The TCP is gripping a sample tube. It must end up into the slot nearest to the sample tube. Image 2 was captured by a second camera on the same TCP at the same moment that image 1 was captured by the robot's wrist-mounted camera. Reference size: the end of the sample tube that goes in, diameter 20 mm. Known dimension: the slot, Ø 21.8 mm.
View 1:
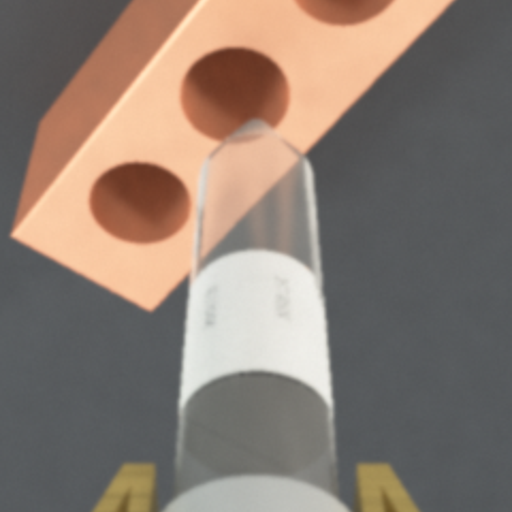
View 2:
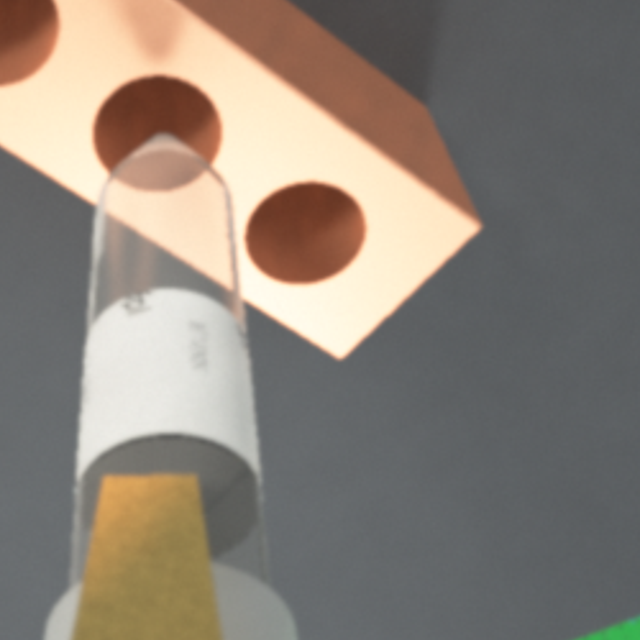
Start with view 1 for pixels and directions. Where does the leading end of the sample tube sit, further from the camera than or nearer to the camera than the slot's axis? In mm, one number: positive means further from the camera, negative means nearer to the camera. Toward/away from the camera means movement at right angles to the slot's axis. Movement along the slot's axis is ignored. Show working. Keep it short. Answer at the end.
View 1: tip at (256, 131), slot at (235, 97)
View 2: tip at (164, 147), slot at (157, 135)
Let g be the gap along the axis, d the offset away from view 1's camera, and s the offset to the right in view 1
s ≈ 3.8 mm
In view 1 it looks 6.4 mm out along the axis: 0.5 g + 0.86 d - 0.02 s = 6.4
In view 2 it looks 0.9 mm across the axis (right is positive): 1.0 d + 0.02 s = 0.9
Solving: g = 11.5 mm, d = 0.8 mm
Answer: 0.8

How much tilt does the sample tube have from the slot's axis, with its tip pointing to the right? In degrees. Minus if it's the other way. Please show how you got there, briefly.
Tip at (256, 131)
50 mm back along its center line: (256, 301)
If it were straight, that would be at (265, 309)
The difference has a component of 9.2 px to the left
At about 6.65 px/mm, that's 9.2 / 6.65 = 1.4 mm
Its back end leans asin(1.4 / 50) = 2° that way, so its tip points to the right
Answer: 2

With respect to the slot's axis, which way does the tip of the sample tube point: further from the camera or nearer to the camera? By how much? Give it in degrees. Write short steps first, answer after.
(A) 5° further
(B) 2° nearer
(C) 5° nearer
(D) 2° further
If it were straight, the sample tube would be seen about 32° from end-on
It's seen about 30° from end-on
Its back end leans 32 - 30 = 2° nearer to the camera, so its tip points further from the camera
Answer: D

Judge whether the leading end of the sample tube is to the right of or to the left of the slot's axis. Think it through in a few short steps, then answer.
Tip at (256, 131), slot at (235, 97)
Gap along the axis ≈ 11.5 mm
Pushed straight in, it lands at (254, 99)
Its miss has a component of 19.1 px to the right
Scale that way ≈ 5.07 px/mm
Offset = 19.1 / 5.07 = 3.8 mm
Answer: Right

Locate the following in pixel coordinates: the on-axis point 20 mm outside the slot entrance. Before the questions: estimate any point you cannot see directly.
(236, 153)

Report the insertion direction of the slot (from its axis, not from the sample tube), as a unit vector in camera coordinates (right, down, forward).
[-0.03, -0.65, 0.76]

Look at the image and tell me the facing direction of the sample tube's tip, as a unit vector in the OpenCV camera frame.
[0.00, -0.62, 0.78]

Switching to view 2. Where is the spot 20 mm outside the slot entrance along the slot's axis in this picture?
(161, 196)

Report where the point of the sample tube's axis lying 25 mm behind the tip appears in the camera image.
(165, 237)

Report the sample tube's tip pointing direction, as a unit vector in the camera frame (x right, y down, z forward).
[0.00, -0.62, 0.78]

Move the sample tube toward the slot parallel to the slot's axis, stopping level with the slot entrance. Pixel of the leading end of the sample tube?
(161, 114)
